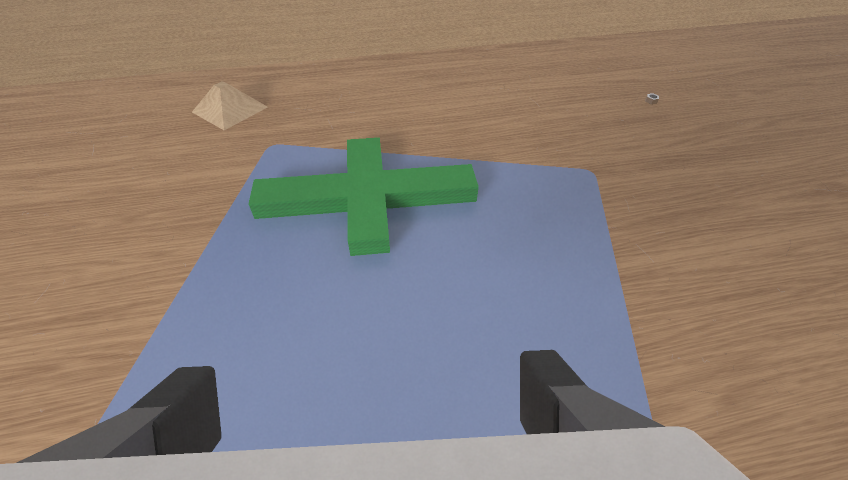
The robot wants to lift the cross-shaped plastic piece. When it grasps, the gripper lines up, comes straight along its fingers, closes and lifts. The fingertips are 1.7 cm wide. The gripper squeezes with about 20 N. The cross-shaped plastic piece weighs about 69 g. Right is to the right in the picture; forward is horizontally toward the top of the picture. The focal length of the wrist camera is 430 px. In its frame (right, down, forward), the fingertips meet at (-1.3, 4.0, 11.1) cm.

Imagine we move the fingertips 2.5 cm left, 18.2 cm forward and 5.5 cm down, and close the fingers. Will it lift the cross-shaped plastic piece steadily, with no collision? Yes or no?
No
